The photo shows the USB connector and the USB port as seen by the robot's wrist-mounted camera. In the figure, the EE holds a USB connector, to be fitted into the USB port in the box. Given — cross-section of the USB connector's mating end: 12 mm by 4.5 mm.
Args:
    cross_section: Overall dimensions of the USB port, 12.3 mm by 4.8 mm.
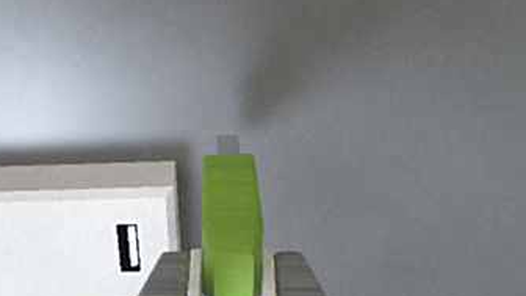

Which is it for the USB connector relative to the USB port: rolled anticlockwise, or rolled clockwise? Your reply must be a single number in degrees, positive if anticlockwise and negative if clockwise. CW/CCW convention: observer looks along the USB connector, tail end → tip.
-1

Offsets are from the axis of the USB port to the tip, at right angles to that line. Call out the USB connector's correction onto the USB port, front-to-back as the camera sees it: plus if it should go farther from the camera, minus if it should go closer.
+22.7 mm

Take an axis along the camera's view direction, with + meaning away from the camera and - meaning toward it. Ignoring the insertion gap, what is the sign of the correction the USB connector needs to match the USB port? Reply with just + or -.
+
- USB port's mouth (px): (128,248)
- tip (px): (227,162)
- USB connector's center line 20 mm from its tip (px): (229,208)
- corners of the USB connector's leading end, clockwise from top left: (215,135), (238,134), (238,189), (216,189)
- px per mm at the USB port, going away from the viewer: 4.0
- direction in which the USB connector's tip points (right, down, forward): [-0.02, -0.47, 0.88]
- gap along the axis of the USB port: 2.1 mm
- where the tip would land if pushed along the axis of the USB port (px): (226,158)
